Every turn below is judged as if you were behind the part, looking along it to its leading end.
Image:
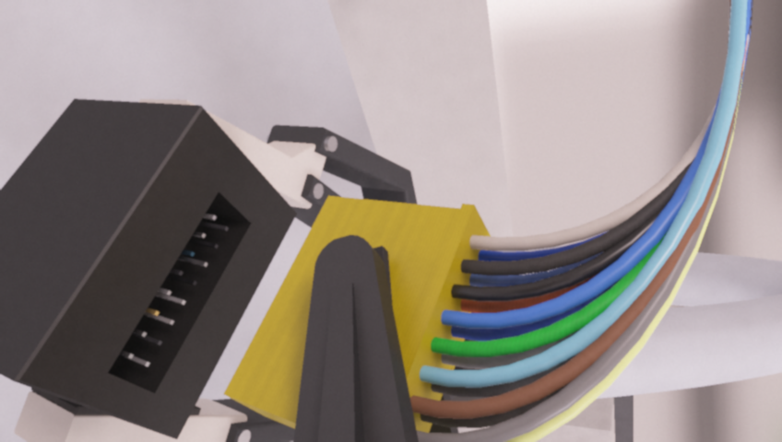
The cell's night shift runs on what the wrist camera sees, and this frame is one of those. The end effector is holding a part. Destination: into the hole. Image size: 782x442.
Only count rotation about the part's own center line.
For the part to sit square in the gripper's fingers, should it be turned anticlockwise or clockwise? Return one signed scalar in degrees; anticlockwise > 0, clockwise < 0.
4
